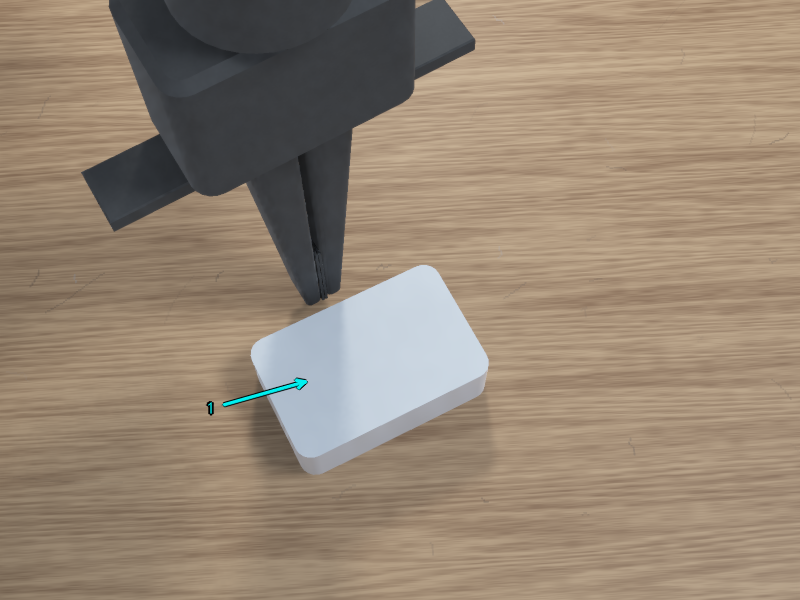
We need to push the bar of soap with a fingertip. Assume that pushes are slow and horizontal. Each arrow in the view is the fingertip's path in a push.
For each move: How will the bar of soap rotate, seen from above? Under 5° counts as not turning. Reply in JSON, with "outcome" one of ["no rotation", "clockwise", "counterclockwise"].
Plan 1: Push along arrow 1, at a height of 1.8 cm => {"outcome": "no rotation"}
